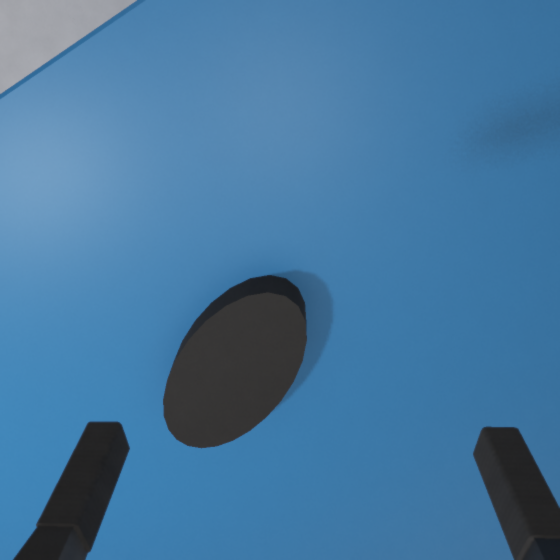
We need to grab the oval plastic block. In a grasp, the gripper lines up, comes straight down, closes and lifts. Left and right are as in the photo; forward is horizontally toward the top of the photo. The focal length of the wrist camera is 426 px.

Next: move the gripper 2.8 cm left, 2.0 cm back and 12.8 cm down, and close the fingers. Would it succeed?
No.

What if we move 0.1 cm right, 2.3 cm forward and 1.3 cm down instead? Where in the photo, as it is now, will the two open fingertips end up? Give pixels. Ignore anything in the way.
(130, 339) and (482, 341)

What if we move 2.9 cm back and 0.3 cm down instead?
(147, 487) and (449, 493)
